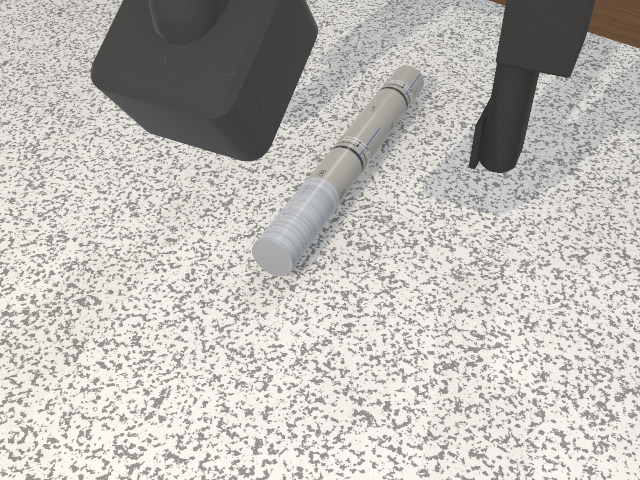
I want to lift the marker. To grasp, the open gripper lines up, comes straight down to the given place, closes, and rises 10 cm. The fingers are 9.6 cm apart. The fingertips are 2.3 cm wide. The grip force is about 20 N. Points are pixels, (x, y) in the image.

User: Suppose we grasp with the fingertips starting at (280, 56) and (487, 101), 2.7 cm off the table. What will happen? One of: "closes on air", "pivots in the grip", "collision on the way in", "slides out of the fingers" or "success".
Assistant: closes on air
